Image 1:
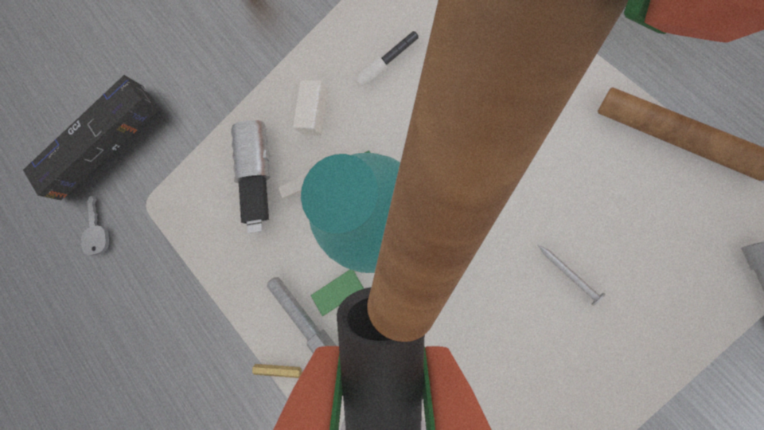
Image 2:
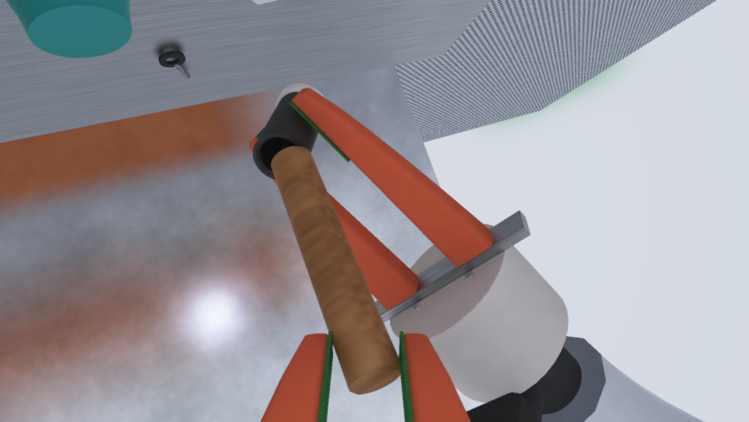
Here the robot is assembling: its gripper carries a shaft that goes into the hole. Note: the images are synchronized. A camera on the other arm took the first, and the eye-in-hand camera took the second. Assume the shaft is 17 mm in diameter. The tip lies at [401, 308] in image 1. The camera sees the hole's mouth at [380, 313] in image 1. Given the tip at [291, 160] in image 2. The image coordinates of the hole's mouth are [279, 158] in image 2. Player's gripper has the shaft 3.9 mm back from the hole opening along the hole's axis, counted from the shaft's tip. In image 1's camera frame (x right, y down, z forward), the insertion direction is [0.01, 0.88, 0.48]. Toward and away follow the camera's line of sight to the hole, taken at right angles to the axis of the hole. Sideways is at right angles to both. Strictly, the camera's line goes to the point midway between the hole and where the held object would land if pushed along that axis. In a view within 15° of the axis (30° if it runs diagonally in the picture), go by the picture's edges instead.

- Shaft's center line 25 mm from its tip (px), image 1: [419, 263]
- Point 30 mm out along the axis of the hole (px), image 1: [378, 210]
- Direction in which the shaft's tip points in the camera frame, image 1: [-0.11, 0.53, 0.84]
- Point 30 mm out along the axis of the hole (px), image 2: [260, 198]
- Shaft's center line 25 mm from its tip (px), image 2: [308, 204]
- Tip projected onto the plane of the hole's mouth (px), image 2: [293, 155]
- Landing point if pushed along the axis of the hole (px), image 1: [401, 321]

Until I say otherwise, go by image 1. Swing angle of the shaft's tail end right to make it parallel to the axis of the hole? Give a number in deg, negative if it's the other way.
-8

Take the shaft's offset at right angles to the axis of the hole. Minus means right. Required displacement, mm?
5.2 mm

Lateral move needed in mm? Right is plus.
-5.2 mm

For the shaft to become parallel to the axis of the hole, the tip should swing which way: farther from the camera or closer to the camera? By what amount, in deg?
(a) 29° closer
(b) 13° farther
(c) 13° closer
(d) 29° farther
a

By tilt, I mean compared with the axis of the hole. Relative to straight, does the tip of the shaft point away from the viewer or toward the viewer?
away

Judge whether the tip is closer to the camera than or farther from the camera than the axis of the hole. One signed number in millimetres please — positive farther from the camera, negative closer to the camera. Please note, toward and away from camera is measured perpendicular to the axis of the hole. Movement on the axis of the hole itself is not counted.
-3.0

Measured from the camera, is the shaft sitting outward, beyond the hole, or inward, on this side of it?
Inward
